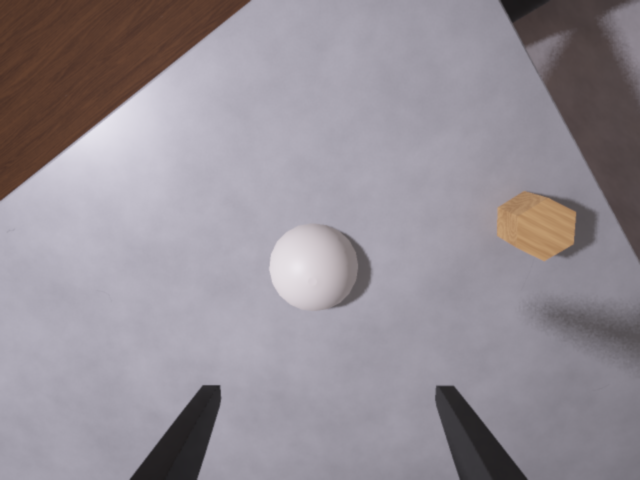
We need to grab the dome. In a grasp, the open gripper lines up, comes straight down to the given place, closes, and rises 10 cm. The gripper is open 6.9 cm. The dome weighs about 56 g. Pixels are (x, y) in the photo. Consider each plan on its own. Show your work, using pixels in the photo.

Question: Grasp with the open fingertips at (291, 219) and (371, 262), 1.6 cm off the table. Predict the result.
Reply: Way in: clear.
The fingers overlap it by 0.9 cm from their tips.
They meet a corner or a slope.
That's too steep for friction to hold.
Answer: It slips out as the fingers close.

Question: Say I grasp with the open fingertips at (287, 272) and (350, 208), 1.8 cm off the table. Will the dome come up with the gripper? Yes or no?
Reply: Way in: a finger hits the dome at (287, 280).
Answer: No
